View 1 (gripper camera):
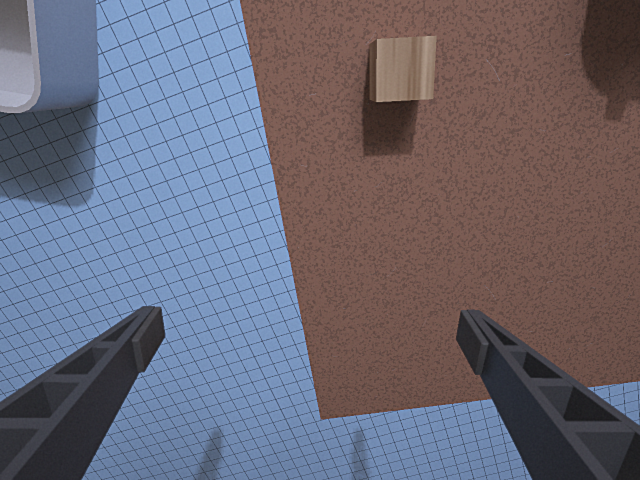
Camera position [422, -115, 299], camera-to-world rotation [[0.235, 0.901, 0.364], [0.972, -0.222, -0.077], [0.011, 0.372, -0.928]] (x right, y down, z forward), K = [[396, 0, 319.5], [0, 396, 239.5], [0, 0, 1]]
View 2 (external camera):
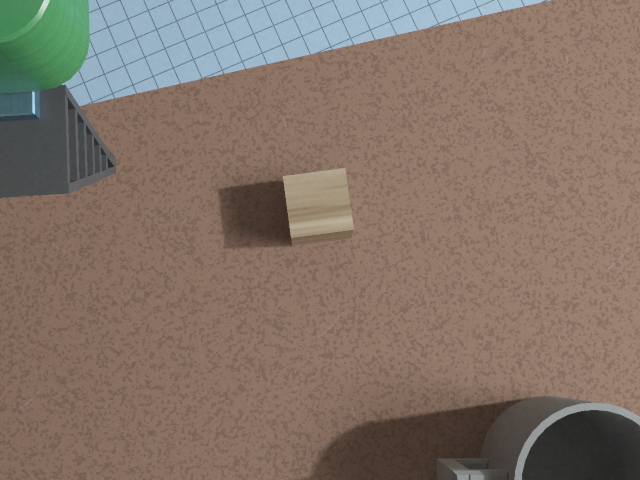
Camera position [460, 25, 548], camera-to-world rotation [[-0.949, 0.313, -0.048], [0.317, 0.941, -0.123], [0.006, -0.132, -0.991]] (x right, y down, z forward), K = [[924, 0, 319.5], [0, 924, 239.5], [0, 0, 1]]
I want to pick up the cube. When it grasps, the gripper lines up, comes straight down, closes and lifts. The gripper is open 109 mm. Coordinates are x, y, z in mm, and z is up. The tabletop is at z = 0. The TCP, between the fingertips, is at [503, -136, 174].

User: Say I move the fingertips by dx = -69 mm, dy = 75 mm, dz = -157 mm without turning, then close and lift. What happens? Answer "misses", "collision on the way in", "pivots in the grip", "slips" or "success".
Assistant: success

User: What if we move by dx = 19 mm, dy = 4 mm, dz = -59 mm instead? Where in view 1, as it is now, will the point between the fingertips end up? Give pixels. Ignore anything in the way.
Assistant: [328, 288]

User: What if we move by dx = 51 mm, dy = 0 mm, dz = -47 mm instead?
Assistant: [335, 351]

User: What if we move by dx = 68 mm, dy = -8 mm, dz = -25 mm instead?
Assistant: [330, 410]

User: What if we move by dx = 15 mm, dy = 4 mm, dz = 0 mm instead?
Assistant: [330, 353]
